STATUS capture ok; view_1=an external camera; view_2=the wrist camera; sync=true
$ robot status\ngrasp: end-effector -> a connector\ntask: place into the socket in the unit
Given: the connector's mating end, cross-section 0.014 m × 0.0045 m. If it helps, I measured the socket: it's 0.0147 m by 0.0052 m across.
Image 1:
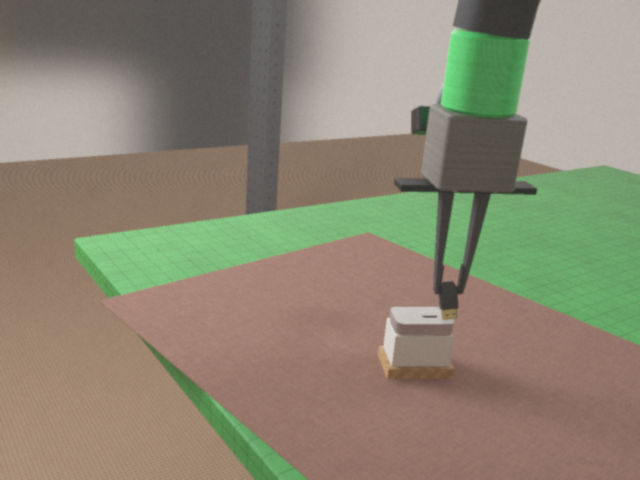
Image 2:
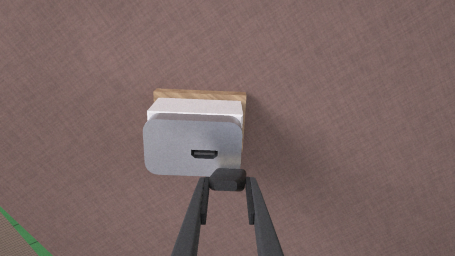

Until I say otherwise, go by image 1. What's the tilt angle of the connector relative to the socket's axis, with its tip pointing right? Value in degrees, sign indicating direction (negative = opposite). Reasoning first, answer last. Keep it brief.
Tip at [449, 319]
30 mm back along its center line: [447, 285]
If it were straight, that would be at [454, 288]
The difference has a component of 7.5 px left
At about 1.16 px/mm, that's 7.5 / 1.16 = 6.5 mm
Its rear end leans asin(6.5 / 30) = 13° that way, so its tip points right
=> +13
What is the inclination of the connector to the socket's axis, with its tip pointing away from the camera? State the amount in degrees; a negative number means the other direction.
-15
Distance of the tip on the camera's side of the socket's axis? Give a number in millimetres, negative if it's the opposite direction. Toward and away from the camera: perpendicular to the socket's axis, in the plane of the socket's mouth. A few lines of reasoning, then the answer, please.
Image 1: tip at [449, 319], socket at [429, 316]
Image 2: tip at [231, 172], socket at [204, 154]
Let g be the gap along the axis, d the offset away from image 1's camera, and s the offset to the right in image 1
s ≈ 17.8 mm
In image 1 it looks 1.0 mm out along the axis: 0.9 g + 0.44 d - 0.01 s = 1.0
In image 2 it looks 7.4 mm out along the axis: 0.43 g - 0.88 d + 0.2 s = 7.4
Solving: g = 2.8 mm, d = -3.0 mm
=> +3.0
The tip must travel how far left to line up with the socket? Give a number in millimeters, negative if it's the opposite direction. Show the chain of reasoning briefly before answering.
Tip at [449, 319], socket at [429, 316]
Gap along the axis ≈ 2.7 mm
Pushed straight in, it lands at [449, 321]
Its miss has a component of 20.2 px right
Scale that way ≈ 1.13 px/mm
Offset = 20.2 / 1.13 = 17.9 mm
=> +17.9
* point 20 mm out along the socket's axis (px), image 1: [432, 296]
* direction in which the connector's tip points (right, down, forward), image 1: [0.08, 0.99, 0.06]
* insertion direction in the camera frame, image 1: [-0.07, 0.93, 0.36]
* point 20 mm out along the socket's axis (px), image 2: [201, 171]
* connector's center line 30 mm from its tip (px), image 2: [226, 183]
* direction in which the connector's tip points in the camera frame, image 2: [0.10, -0.03, 0.99]
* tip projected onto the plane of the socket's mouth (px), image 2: [231, 170]
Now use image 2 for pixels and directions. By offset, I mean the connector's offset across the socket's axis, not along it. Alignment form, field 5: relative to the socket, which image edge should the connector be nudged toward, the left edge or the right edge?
Left edge
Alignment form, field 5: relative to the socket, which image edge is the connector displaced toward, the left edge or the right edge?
Right edge
